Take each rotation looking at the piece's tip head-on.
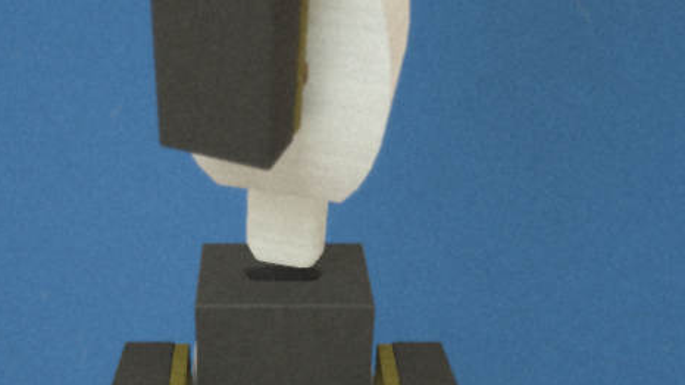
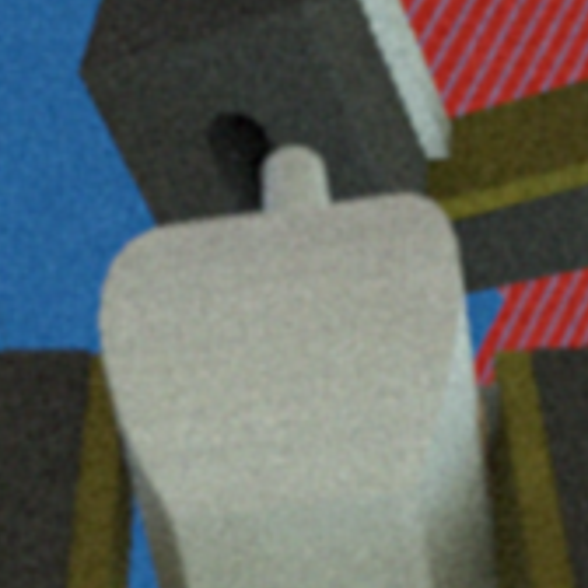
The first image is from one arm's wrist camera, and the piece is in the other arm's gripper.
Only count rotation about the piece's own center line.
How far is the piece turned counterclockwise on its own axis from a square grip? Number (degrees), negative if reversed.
-9
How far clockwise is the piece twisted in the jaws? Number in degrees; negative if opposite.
9
